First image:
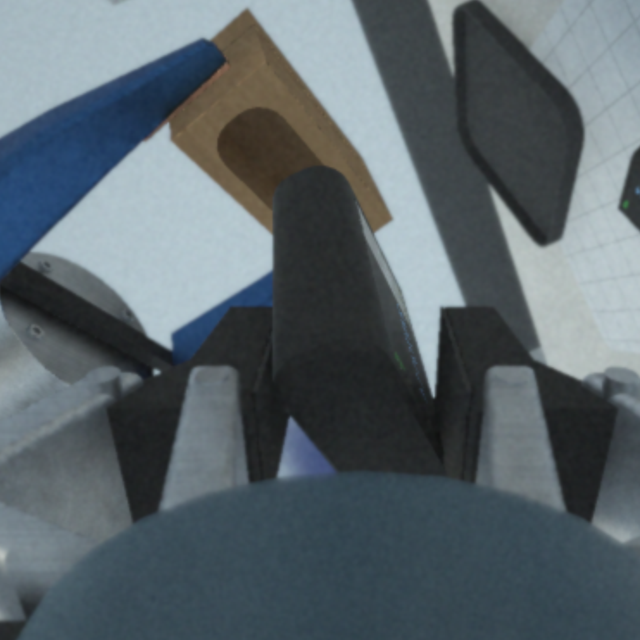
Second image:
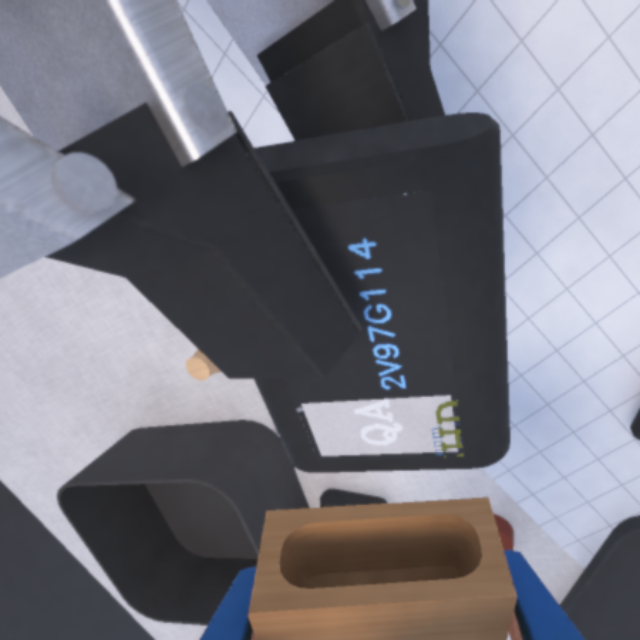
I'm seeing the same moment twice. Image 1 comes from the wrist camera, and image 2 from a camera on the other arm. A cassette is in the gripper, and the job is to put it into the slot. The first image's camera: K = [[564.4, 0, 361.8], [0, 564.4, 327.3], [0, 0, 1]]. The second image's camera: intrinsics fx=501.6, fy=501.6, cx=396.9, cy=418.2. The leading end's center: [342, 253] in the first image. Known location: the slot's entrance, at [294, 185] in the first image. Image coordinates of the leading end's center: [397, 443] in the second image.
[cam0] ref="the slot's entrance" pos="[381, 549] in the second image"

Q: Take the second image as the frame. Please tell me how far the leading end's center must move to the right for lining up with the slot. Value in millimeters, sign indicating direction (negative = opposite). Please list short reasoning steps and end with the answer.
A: Leading end at [397, 443], slot at [381, 549]
Gap along the axis ≈ 31.8 mm
Pushed straight in, it lands at [399, 532]
Its miss has a component of 18.8 px to the right
Scale that way ≈ 3.79 px/mm
Offset = 18.8 / 3.79 = 5.0 mm
Answer: -5.0

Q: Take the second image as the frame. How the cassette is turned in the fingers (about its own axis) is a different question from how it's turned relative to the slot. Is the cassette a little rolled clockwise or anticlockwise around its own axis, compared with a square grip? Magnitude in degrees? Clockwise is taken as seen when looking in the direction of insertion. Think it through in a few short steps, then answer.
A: Across its leading end, its midline runs from [299, 447] to [505, 439]
Square in the fingers, that would run from [316, 419] to [497, 471]
So it's rolled about 23° anticlockwise
Answer: 23° anticlockwise

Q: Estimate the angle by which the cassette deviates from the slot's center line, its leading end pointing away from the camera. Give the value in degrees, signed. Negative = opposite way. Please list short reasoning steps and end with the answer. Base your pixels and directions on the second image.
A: If it were straight, the cassette would be seen about 49° from end-on
It's seen about 47° from end-on
Its tail end leans 49 - 47 = 2° nearer to the camera, so its leading end points further from the camera
Answer: 2

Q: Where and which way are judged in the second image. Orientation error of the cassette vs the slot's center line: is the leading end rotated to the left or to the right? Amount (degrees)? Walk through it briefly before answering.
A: Leading end at [397, 443]
50 mm back along its center line: [345, 227]
If it were straight, that would be at [393, 216]
The difference has a component of 48.1 px to the left
At about 6.05 px/mm, that's 48.1 / 6.05 = 8.0 mm
Its tail end leans asin(8.0 / 50) = 9° that way, so its leading end points to the right
Answer: 9° right

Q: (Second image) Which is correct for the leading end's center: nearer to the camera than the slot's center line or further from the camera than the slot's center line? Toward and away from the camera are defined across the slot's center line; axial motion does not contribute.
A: Further

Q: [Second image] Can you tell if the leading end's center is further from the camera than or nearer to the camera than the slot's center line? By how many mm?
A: 5.0 mm further

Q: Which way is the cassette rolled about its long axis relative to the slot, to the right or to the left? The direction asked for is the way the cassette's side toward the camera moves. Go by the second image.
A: Left

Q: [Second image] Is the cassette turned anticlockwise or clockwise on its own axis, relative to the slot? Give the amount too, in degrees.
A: 11° clockwise
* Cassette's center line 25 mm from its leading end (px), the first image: [353, 314]
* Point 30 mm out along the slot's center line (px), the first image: [314, 248]
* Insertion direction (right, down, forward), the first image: [-0.25, -0.70, 0.67]
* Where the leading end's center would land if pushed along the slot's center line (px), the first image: [318, 186]

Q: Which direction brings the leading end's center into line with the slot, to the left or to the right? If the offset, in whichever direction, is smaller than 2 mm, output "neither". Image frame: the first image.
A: Left

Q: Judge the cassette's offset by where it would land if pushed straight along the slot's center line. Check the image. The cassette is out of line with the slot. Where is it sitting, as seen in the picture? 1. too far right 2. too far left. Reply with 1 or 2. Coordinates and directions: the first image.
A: 1
